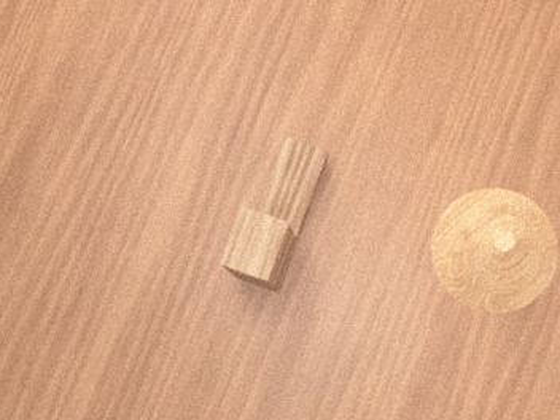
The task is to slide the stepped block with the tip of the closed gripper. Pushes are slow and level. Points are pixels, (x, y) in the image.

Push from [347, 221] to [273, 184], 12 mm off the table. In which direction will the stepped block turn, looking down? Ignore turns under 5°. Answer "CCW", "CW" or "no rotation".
CCW
